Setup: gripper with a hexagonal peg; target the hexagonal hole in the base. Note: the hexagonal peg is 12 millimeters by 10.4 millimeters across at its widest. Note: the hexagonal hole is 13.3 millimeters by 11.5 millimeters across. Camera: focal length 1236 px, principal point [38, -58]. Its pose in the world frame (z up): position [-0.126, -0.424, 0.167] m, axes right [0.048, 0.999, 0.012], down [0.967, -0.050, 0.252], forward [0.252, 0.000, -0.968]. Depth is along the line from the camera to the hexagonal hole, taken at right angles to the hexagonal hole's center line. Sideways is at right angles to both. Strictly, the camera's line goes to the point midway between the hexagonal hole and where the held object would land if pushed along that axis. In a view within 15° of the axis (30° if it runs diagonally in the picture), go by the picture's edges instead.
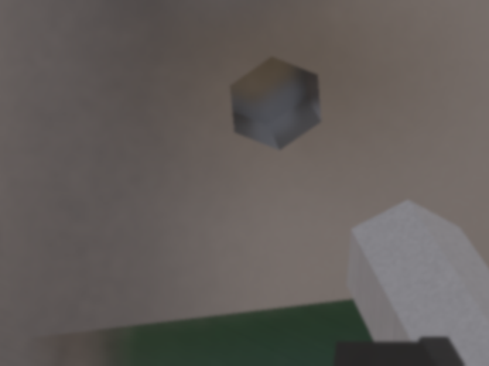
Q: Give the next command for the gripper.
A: Swing the hexagonal peg's tail end 2.2° toward the viewer, pivoting on its tip. Turn it 7.3° anticlockwise, as seen from its tail end. Move the hexagonal peg 4.0 mm to the left. Then push it straight in.
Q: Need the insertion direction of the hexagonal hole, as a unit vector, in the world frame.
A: [0.00, 0.00, -1.00]
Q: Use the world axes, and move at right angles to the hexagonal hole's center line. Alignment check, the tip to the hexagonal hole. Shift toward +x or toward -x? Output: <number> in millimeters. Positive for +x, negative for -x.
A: 1.9
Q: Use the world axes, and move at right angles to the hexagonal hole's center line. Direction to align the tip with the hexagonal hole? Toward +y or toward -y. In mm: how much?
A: -y, 3.5 mm
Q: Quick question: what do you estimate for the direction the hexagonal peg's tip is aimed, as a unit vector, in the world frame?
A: [-0.04, -0.02, -1.00]
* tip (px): [402, 256]
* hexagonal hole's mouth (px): [275, 103]
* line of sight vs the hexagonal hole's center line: 24.7°
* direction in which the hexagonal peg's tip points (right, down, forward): [-0.03, -0.29, 0.96]
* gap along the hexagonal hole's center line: 43.8 mm
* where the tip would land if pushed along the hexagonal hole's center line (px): [302, 88]
